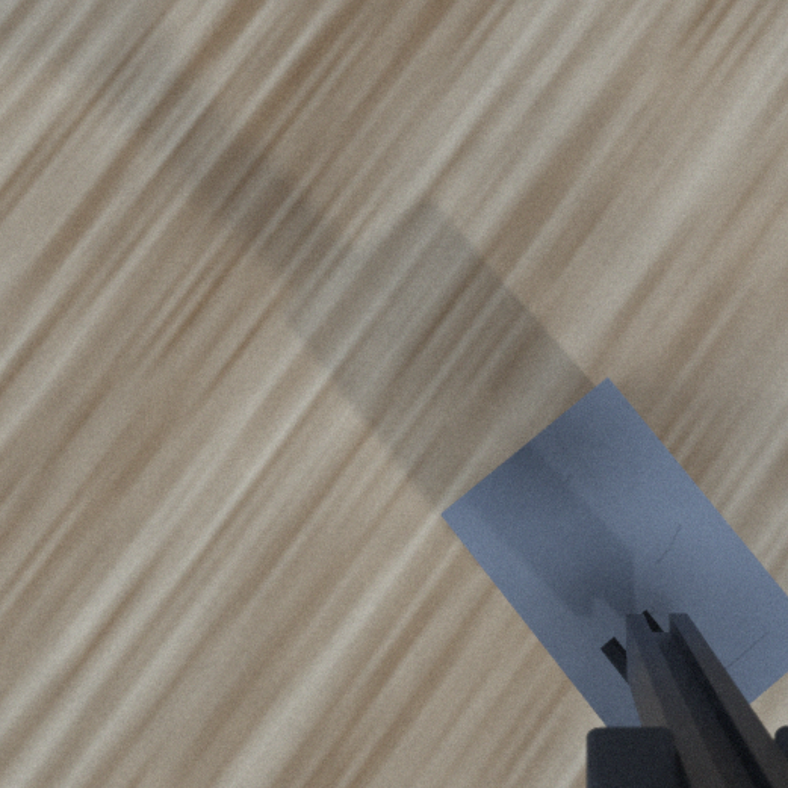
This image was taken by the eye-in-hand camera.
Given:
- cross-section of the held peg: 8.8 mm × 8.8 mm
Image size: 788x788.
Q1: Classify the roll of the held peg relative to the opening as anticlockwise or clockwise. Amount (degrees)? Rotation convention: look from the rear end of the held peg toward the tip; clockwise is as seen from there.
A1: Clockwise, 38°
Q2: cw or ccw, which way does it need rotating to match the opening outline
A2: ccw
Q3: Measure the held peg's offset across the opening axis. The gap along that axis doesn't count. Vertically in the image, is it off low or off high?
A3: High
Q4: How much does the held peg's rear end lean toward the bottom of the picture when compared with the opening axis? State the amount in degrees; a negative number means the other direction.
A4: 1
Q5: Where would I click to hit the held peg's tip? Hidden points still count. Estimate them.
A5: [656, 644]
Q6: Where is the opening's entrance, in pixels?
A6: [642, 653]
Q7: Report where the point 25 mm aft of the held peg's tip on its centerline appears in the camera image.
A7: [676, 686]
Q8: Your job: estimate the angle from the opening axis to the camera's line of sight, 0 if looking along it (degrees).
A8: 11°
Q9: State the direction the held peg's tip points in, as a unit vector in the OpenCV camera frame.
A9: [0.02, 0.12, 0.99]
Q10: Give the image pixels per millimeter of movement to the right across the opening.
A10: 6.7
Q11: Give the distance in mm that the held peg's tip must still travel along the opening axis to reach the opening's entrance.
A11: Can't tell exactly from nearly end-on: about 0 to 17 mm. A look from the side would help.
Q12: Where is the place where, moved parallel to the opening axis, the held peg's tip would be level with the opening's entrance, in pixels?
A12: [651, 635]
